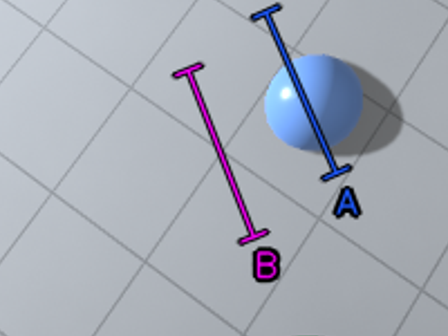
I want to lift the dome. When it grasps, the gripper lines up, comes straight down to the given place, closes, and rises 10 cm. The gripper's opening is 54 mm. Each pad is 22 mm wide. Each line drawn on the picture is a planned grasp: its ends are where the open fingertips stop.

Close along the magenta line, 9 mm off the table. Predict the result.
The fingers miss it, and close on air.
